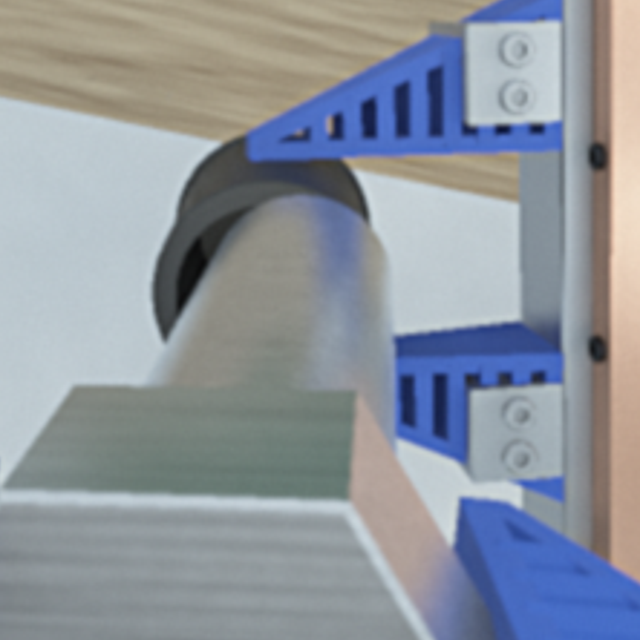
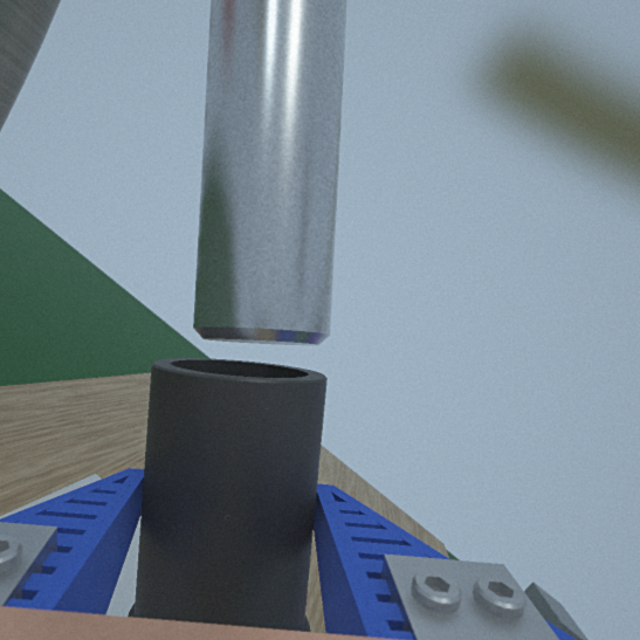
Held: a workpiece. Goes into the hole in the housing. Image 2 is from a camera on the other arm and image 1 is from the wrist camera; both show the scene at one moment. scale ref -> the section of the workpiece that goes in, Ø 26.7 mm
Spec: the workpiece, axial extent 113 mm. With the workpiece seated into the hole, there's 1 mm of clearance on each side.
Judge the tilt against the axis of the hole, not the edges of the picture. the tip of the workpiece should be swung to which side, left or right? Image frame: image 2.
left
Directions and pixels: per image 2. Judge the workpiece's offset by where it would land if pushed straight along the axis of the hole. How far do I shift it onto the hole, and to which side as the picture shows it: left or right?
3.8 mm to the left
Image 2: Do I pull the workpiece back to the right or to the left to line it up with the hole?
left
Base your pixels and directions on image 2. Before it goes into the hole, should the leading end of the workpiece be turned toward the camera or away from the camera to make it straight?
away
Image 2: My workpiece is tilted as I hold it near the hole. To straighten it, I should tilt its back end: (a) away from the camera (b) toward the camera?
b
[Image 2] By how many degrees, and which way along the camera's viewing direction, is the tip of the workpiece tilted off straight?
4° toward the camera
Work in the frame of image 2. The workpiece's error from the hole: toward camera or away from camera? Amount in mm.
Toward camera, 5.7 mm.
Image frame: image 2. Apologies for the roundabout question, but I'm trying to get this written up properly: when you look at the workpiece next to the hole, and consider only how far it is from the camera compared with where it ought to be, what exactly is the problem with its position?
It's too close to the camera
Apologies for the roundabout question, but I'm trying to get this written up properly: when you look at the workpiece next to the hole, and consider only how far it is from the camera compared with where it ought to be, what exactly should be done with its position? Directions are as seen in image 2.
Move it farther from the camera
